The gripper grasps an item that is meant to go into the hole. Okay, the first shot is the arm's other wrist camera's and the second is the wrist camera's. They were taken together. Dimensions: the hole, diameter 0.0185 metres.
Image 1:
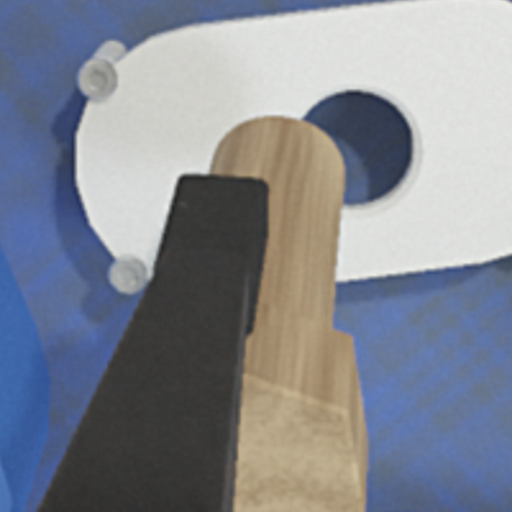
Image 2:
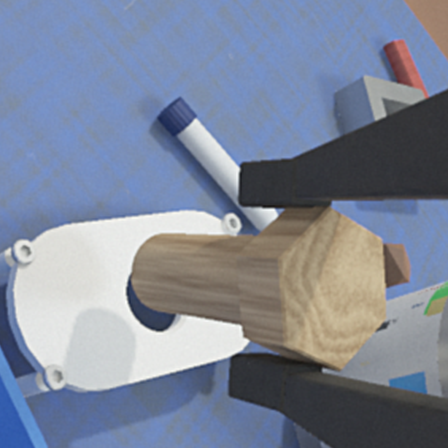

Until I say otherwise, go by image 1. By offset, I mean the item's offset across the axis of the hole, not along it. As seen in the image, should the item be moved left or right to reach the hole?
Right
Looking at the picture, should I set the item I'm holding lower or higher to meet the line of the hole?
lower
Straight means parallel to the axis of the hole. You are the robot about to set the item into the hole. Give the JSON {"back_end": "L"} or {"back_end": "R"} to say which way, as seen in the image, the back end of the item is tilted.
{"back_end": "L"}
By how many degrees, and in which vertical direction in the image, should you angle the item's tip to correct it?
18° down
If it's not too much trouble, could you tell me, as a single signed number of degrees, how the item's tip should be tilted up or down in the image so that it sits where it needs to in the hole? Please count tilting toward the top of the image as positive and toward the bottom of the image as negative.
-18°
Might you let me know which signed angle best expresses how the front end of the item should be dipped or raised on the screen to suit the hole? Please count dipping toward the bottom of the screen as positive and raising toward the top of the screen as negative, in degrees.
+18°
